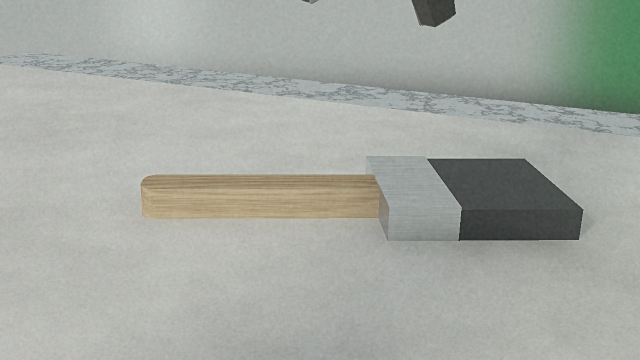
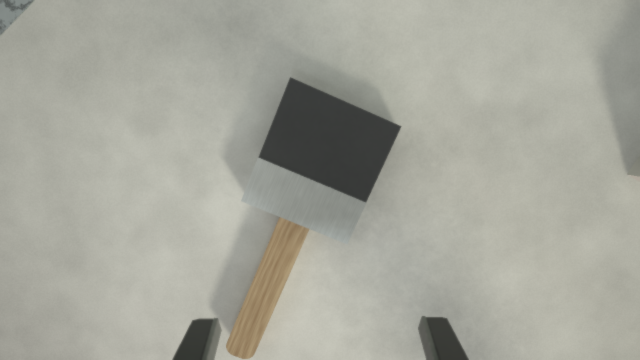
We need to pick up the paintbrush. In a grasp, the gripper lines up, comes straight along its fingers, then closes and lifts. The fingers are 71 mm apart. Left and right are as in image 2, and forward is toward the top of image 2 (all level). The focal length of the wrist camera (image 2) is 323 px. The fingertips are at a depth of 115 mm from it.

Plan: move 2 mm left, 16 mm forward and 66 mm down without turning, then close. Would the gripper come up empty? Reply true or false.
true
